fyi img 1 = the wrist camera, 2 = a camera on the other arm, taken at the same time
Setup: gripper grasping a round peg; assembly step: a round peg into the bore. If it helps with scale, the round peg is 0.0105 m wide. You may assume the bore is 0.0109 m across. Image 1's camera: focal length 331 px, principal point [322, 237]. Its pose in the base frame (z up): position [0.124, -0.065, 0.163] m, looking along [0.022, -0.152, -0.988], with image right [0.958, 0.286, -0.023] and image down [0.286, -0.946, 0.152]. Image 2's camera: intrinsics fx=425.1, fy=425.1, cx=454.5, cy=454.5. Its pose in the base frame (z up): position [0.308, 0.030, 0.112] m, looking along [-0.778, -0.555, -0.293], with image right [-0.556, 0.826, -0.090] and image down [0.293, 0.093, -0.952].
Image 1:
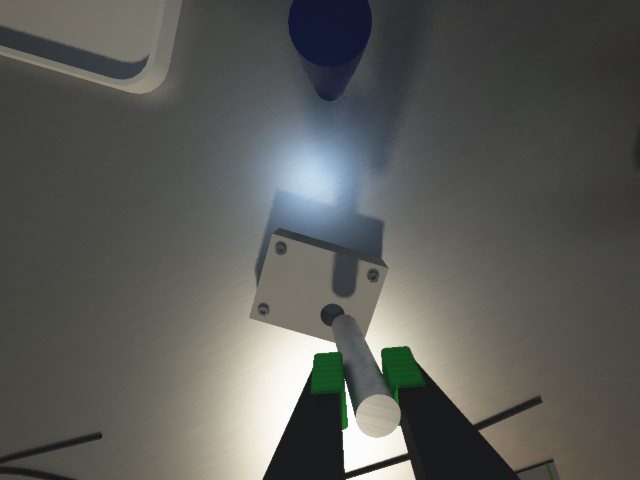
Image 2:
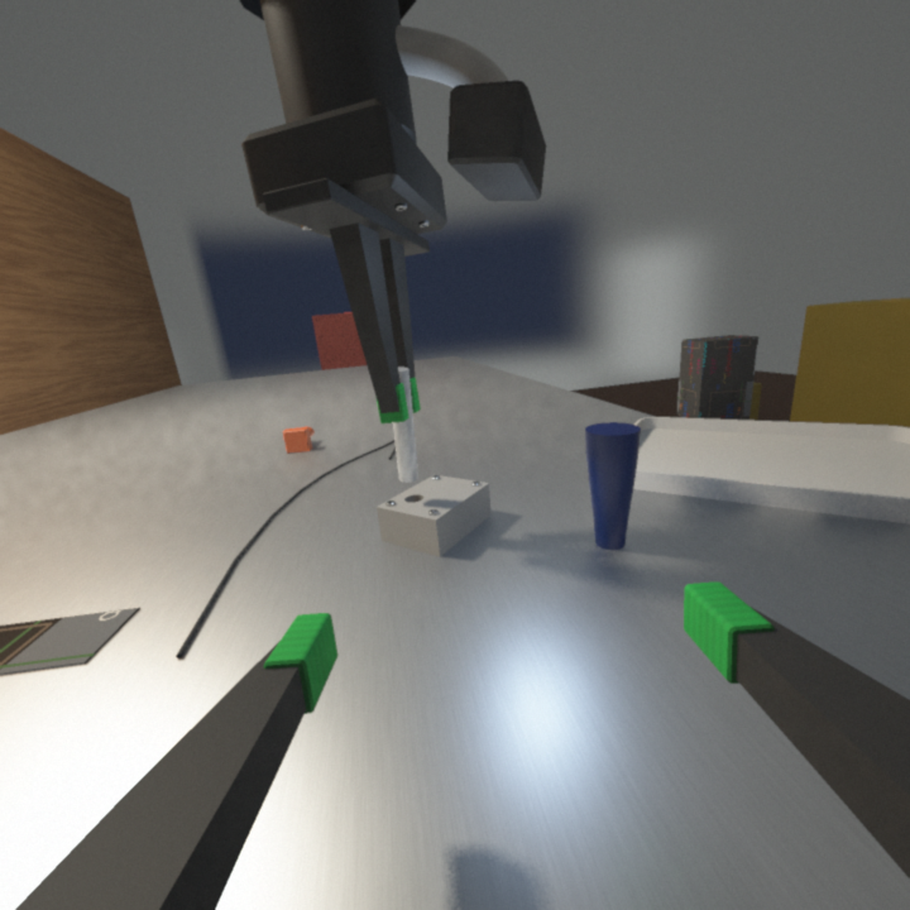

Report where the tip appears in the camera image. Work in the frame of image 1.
[344, 327]

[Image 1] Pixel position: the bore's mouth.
[332, 315]

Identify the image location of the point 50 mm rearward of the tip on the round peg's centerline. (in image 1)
[370, 395]

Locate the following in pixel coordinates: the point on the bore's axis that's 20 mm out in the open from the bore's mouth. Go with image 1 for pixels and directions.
[332, 334]

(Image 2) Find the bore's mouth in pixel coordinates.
[414, 498]

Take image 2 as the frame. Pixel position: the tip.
[408, 478]

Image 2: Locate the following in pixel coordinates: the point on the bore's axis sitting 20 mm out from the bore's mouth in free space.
[409, 464]

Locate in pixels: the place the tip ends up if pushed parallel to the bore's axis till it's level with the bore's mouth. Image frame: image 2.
[411, 502]

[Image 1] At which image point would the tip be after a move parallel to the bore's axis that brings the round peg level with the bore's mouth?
[343, 313]

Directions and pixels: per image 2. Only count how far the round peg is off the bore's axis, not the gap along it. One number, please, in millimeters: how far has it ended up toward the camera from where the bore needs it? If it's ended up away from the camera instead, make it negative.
+5 mm

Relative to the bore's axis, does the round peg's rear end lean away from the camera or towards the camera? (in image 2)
Towards

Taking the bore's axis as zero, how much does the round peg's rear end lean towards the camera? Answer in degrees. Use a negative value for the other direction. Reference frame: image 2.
6

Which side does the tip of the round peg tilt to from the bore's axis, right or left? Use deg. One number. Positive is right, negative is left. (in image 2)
-1

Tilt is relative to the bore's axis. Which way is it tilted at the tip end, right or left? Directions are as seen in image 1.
left

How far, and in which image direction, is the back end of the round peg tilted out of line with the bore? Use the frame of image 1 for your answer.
5° to the right
